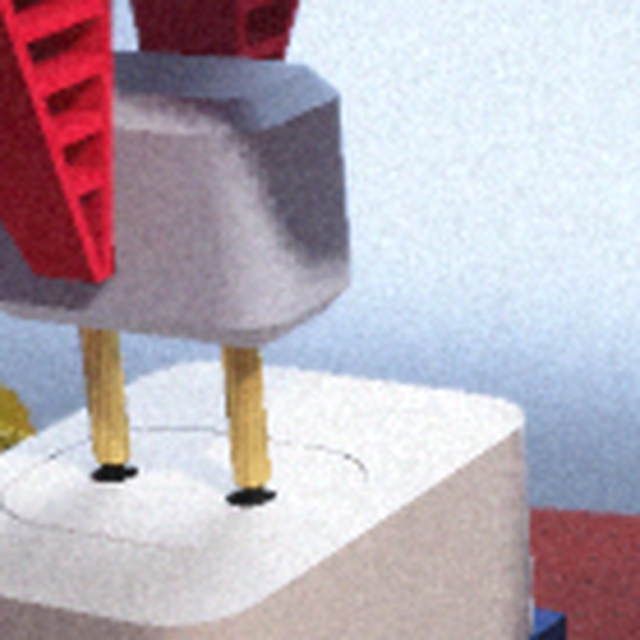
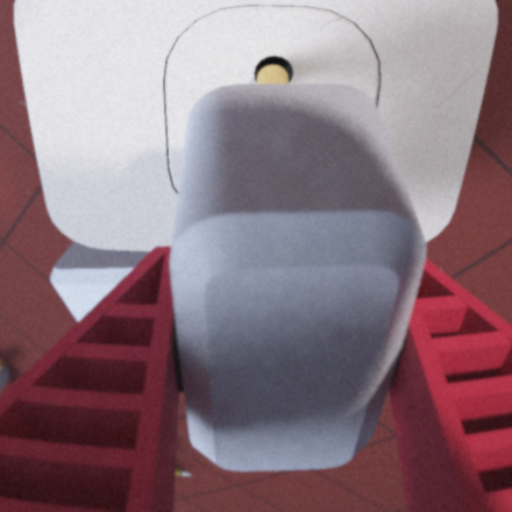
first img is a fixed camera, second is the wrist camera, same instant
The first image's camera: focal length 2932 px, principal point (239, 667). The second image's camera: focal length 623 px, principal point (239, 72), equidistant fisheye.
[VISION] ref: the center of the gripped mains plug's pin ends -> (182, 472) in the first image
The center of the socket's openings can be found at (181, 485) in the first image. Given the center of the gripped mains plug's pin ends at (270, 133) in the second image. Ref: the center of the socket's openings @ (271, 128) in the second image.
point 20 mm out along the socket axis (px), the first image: (163, 313)
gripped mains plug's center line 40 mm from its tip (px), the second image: (289, 352)
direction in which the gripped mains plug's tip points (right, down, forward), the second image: [-0.01, -0.46, 0.89]
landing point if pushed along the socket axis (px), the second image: (270, 127)
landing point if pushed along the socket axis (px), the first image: (183, 485)
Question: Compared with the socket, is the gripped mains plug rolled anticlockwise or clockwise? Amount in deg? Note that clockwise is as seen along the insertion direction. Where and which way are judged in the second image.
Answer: anticlockwise, 1°
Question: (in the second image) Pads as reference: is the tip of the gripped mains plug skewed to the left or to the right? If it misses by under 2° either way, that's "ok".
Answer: ok
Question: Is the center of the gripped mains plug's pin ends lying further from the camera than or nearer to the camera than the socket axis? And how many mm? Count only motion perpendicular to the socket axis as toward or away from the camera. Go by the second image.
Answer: nearer, 0.2 mm
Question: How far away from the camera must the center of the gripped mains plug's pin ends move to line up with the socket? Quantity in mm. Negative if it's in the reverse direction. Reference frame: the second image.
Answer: 0.2
